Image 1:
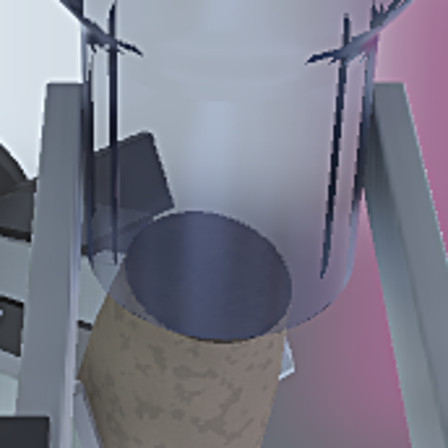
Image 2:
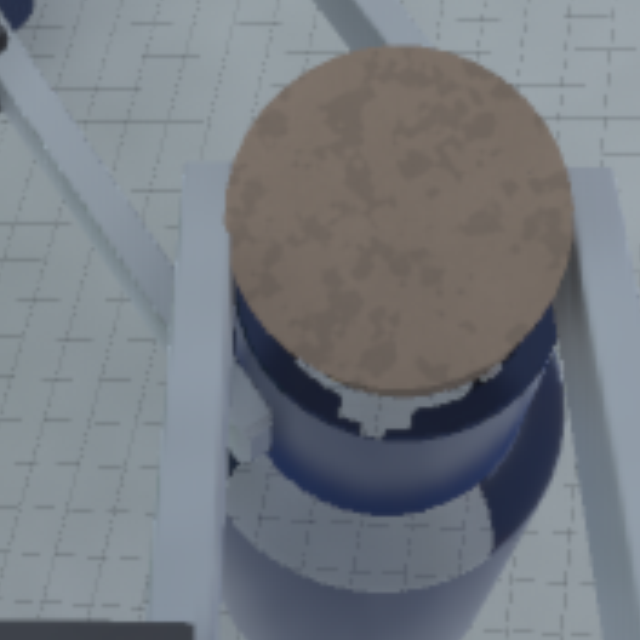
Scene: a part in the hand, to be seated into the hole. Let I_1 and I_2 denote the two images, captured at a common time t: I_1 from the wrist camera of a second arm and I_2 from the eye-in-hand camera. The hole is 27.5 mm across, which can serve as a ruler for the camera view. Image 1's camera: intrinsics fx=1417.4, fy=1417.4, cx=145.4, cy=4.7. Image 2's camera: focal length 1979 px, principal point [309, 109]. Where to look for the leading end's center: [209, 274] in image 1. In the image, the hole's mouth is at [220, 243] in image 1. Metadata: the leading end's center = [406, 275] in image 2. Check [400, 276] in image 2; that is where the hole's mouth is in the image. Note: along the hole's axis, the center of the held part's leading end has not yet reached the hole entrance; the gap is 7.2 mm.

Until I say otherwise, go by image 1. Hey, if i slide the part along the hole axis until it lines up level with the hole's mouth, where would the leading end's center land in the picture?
[210, 232]
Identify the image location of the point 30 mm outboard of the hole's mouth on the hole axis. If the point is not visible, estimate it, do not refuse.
[214, 407]
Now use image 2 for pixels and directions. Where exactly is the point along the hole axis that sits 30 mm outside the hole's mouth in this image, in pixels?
[420, 165]
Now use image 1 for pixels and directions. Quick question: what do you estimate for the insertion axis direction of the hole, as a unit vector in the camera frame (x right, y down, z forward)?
[0.00, -0.84, -0.54]
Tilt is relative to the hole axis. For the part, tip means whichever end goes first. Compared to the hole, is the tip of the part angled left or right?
Right.
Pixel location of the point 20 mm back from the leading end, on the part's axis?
[180, 368]
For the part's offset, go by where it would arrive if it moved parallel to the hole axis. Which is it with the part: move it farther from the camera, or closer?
Move it closer to the camera, 1.9 mm.
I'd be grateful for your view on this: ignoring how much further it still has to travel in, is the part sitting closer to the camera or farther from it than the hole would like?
farther
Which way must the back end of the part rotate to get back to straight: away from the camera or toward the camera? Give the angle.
Toward the camera, 5°
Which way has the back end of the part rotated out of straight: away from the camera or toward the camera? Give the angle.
Away from the camera, 5°
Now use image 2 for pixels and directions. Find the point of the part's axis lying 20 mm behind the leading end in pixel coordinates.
[401, 241]
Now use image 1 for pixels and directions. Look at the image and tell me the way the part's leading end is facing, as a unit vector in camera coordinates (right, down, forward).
[0.17, -0.77, -0.61]
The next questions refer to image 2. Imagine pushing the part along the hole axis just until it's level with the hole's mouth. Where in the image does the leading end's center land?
[402, 298]
